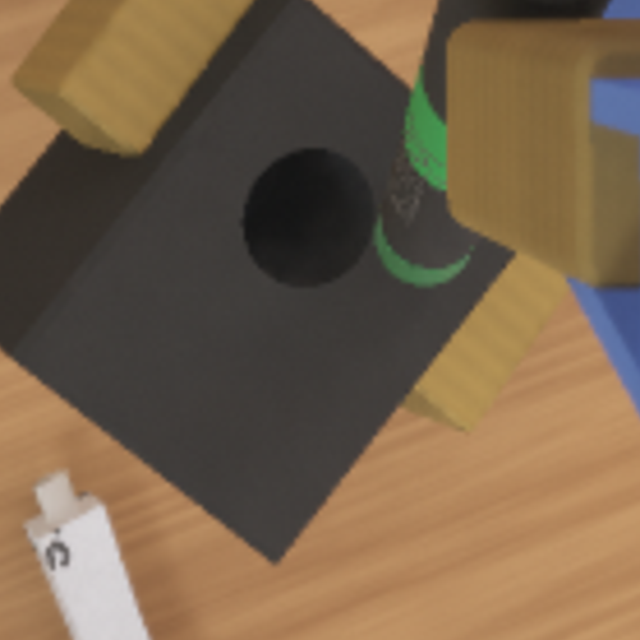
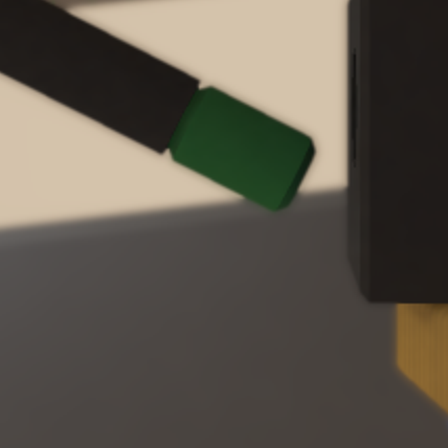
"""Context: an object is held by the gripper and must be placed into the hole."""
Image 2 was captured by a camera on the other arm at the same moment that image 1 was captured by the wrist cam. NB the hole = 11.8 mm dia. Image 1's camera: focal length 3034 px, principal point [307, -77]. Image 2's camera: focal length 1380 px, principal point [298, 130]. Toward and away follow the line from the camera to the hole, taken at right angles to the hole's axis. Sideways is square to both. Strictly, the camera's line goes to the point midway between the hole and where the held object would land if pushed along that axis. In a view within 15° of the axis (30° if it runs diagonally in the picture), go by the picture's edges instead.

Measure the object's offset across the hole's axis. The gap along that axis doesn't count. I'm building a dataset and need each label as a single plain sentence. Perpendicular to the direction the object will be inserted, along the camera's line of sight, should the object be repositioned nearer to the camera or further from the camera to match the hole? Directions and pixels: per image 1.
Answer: It should be repositioned nearer to the camera.
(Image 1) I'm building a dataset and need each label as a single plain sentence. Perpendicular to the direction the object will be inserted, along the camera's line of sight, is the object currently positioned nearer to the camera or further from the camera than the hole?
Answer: It is positioned further from the camera.
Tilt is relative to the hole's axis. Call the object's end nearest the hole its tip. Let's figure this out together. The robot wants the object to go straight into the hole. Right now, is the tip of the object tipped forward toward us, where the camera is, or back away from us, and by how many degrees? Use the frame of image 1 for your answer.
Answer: Back away from us, 26 degrees.
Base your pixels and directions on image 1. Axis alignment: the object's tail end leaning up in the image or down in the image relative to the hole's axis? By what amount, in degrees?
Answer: up, 7°
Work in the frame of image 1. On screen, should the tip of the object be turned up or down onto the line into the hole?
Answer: up
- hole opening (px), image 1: [309, 218]
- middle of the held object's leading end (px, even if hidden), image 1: [423, 236]
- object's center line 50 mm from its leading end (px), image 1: [461, 144]
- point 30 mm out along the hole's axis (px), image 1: [448, 300]
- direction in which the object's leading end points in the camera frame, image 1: [-0.01, 0.22, 0.97]
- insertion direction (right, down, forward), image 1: [-0.34, -0.11, 0.93]
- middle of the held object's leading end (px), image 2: [302, 179]
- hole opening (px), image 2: [354, 107]
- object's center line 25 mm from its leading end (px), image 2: [66, 59]
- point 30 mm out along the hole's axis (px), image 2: [49, 107]
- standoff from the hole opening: 5.1 mm
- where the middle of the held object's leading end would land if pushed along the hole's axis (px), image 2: [356, 179]
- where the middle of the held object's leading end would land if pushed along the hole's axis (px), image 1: [400, 224]
